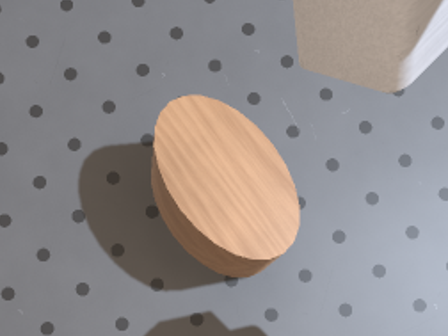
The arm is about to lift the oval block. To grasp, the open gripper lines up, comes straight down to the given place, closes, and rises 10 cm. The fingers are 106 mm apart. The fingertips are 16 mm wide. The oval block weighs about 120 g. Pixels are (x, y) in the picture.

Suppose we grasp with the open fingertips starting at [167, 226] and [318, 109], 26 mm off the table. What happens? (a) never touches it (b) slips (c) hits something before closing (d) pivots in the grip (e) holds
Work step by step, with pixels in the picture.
Way in: clear.
The fingers overlap it by 19 mm from their tips.
Width at the pads: 57 mm
Once gripped, the pads press on it head-on.
Weight: about 120 g
Center of mass: [218, 193], 2 mm horizontally from the middle of where it's gripped
The pads can hold that.
Answer: e
